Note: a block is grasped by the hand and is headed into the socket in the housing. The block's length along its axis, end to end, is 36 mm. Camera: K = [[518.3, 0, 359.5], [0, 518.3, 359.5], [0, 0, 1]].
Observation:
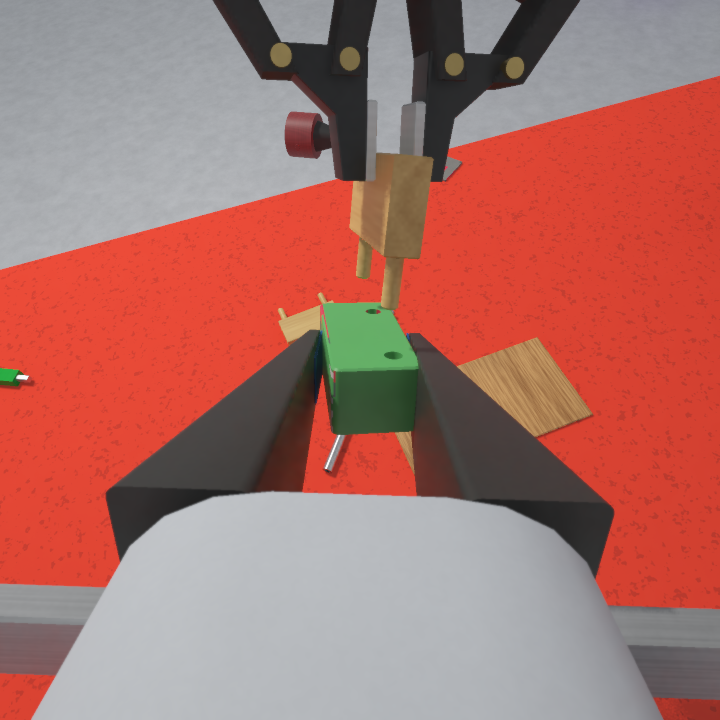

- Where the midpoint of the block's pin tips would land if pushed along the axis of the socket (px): [373, 325]
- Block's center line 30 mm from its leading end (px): [386, 179]
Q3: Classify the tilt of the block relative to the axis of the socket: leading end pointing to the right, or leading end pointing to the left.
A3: Left
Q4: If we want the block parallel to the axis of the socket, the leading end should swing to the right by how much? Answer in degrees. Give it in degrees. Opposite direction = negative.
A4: +4
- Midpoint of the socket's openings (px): [382, 331]
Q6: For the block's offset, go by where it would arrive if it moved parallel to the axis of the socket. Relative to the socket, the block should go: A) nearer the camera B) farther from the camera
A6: A
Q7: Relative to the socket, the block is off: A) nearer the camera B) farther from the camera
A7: B
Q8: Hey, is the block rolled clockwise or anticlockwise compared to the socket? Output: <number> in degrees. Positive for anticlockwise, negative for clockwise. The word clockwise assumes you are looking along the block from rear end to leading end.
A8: +4
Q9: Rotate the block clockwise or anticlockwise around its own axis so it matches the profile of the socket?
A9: Clockwise
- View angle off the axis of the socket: 69°
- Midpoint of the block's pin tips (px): [374, 291]
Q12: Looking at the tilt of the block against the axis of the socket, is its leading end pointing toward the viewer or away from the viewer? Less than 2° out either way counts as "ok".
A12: Toward
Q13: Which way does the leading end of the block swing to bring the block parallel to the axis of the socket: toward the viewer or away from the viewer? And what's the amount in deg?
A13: Away, 3°
